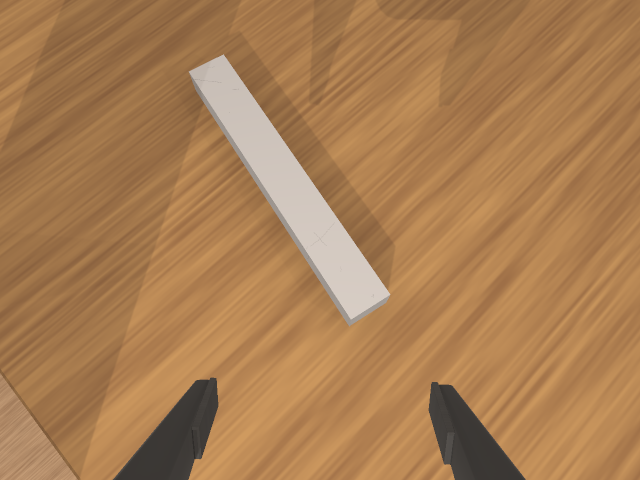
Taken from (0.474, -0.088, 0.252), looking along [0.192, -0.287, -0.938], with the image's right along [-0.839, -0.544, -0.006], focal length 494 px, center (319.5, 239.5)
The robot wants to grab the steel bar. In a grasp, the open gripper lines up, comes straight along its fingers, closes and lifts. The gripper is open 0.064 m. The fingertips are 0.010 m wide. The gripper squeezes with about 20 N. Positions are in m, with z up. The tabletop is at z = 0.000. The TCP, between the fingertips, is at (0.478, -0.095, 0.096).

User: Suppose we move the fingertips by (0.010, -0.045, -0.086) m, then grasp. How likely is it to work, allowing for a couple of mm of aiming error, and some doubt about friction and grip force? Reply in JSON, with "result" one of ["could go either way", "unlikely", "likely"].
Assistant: {"result": "unlikely"}

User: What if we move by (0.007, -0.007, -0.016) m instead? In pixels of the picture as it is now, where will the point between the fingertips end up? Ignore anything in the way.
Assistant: (318, 365)

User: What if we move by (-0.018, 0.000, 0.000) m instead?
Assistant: (373, 427)
